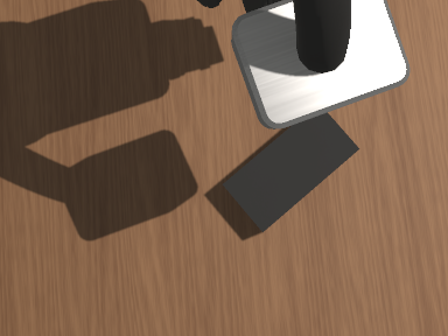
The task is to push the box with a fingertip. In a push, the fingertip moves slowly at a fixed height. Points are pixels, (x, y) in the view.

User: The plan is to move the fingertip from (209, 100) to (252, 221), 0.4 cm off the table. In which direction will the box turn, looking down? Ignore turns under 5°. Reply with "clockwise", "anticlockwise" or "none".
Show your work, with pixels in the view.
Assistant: In the view, it goes mostly down.
The center of mass is at (290, 168).
The push's line passes left of the center of mass.
Pushing down, left of the center of mass, turns it counterclockwise.
Answer: anticlockwise
